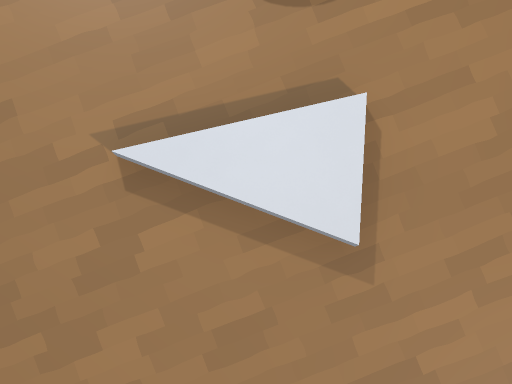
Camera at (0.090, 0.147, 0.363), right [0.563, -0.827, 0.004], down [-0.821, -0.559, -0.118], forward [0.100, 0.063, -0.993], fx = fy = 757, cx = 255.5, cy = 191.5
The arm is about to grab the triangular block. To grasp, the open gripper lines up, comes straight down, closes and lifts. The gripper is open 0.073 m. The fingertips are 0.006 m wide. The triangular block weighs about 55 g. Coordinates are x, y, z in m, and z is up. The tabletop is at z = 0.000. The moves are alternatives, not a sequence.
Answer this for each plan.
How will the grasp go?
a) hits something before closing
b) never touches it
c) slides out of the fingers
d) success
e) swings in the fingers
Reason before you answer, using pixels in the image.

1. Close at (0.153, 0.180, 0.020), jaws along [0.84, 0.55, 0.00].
Open fingertips: (268, 206) and (271, 51)
Their height above the table: 0.020 m
Way in: clear.
Between the pads: nothing. They close 0.005 m short of it.
Answer: b

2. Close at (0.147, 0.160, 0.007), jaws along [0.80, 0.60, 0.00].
Open fingertips: (292, 90) and (299, 242)
Their height above the table: 0.007 m
Way in: clear.
The fingers overlap it by 0.008 m from their tips.
Width at the pads: 0.054 m
Once gripped, the pads press on it about 15° from head-on.
Weight: about 55 g
Center of mass: (278, 164), 0.009 m horizontally from the middle of where it's gripped
The pads can hold that.
Answer: d

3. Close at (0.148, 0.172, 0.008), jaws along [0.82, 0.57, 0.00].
Open fingertips: (276, 75) and (278, 227)
Their height above the table: 0.008 m
Way in: clear.
The fingers overlap it by 0.007 m from their tips.
Width at the pads: 0.049 m
Once gripped, the pads press on it about 15° from head-on.
Weight: about 55 g
Center of mass: (278, 164), 0.001 m horizontally from the middle of where it's gripped
The pads can hold that.
Answer: d
